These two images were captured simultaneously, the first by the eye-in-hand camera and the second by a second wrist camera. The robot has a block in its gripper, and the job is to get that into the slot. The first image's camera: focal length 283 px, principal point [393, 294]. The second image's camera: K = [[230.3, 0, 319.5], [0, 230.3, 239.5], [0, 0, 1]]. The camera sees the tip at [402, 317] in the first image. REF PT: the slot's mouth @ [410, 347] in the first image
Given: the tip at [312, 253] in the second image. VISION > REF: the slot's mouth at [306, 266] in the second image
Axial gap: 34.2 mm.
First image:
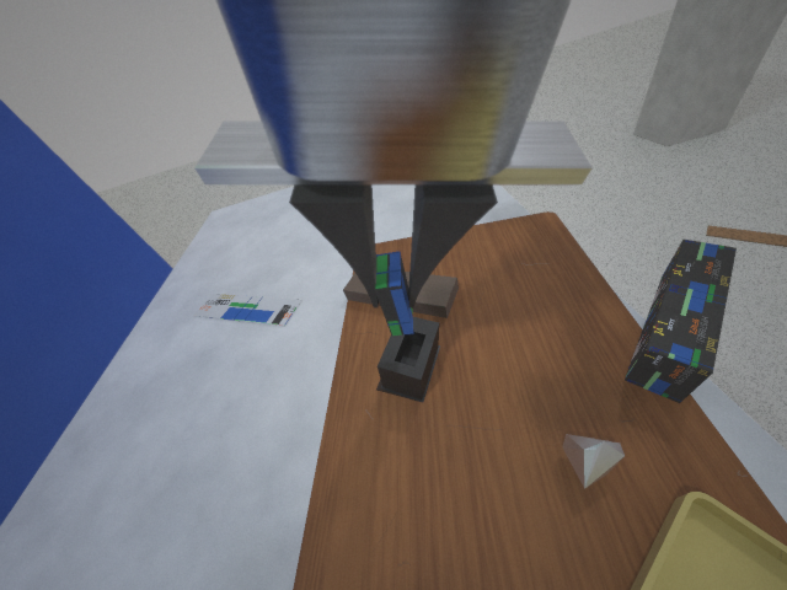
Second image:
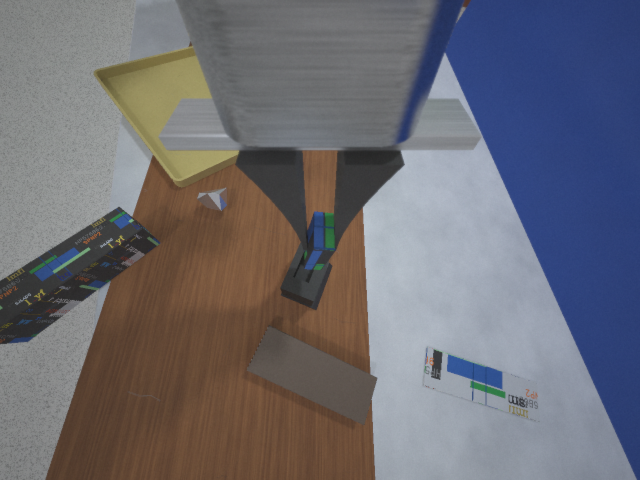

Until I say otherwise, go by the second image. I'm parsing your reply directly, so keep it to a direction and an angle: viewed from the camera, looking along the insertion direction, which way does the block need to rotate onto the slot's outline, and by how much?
clockwise 21°

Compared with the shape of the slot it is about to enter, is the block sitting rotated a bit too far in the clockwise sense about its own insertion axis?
No
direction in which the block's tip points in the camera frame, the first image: [0.20, 0.65, 0.74]
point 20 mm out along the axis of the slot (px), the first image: [409, 330]

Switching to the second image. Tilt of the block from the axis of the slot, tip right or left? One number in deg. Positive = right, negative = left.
-6

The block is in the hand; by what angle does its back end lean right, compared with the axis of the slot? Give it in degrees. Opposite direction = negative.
6
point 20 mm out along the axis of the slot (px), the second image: [307, 259]
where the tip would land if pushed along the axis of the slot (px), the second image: [310, 266]
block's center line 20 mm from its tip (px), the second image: [318, 243]
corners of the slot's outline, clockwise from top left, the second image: [304, 250], [319, 256], [308, 283], [293, 276]
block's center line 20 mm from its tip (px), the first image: [395, 296]
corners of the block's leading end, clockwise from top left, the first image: [391, 303], [411, 300], [413, 333], [391, 336]
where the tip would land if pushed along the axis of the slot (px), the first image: [405, 347]
